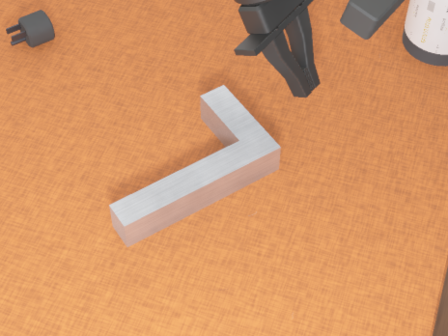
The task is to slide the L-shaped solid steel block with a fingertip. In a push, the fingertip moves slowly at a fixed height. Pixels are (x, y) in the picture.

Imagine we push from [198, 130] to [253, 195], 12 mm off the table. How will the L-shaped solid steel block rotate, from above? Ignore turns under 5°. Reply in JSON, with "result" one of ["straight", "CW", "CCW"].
{"result": "CW"}
